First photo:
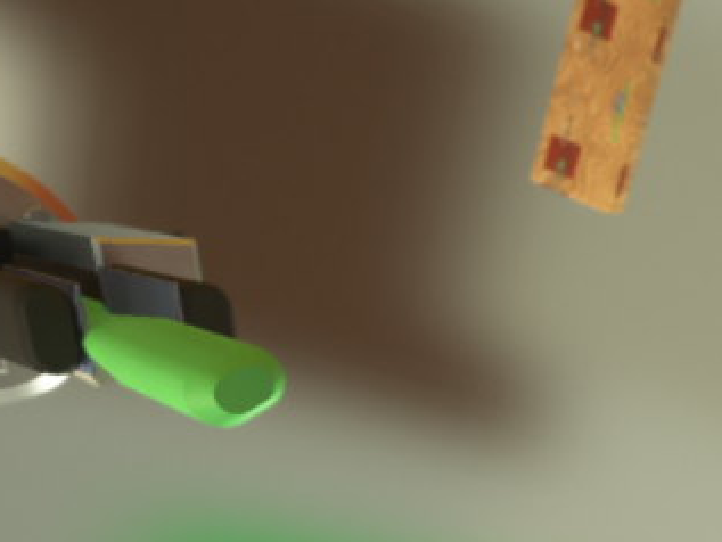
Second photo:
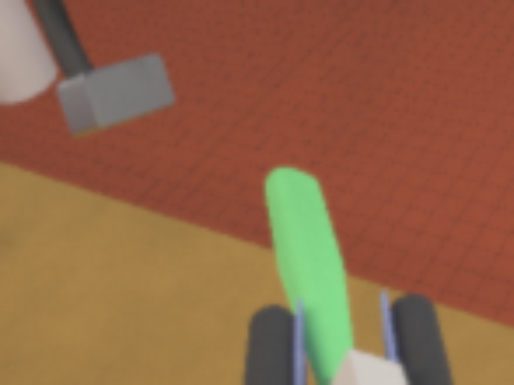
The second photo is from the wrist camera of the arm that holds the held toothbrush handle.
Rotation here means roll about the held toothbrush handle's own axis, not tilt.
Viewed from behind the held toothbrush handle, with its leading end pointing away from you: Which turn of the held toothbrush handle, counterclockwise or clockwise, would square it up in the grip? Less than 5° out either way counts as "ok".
counterclockwise
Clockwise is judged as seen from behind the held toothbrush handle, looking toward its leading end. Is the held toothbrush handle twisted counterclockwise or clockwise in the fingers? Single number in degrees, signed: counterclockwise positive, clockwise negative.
-28
